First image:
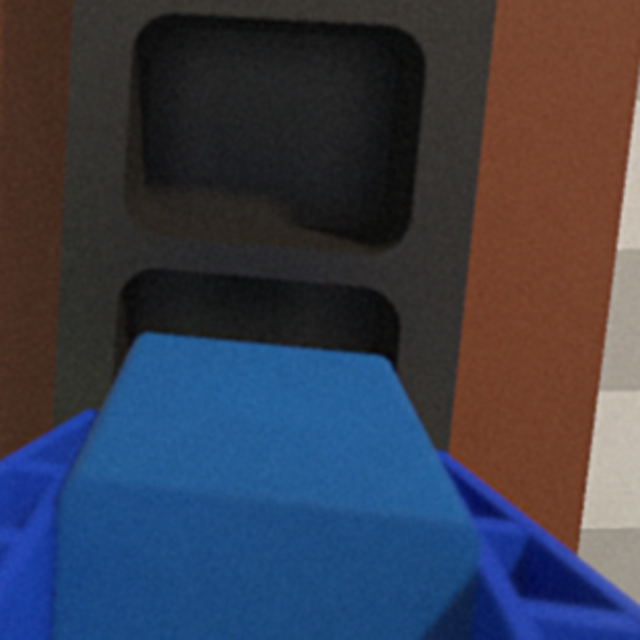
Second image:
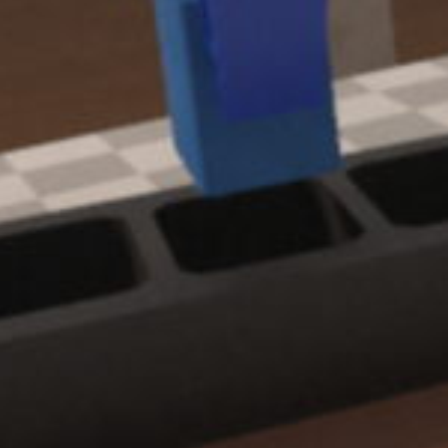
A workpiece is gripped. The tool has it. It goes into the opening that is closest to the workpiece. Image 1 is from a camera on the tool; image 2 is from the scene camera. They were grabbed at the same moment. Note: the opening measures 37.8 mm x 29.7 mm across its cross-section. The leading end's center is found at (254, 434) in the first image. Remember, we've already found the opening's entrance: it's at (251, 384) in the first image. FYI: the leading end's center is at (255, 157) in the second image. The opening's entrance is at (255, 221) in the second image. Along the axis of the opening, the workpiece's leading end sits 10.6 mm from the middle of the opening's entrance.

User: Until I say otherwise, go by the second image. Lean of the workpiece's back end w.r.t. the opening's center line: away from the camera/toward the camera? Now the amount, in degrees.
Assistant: 0°

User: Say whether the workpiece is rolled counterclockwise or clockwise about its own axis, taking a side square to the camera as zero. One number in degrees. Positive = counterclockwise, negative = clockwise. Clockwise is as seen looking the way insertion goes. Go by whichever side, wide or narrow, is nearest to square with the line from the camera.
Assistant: 10

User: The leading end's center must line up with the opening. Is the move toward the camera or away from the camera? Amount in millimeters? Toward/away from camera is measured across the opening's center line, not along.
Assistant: toward, 0.8 mm

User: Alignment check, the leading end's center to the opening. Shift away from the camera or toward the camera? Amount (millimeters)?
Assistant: toward, 0.8 mm
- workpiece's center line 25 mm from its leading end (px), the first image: (255, 587)
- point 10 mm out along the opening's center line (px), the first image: (250, 420)
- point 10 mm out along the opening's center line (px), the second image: (247, 163)
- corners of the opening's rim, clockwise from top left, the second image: (147, 206), (315, 172), (373, 238), (183, 280)
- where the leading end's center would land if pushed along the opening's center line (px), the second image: (263, 218)
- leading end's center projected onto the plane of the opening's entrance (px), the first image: (254, 395)
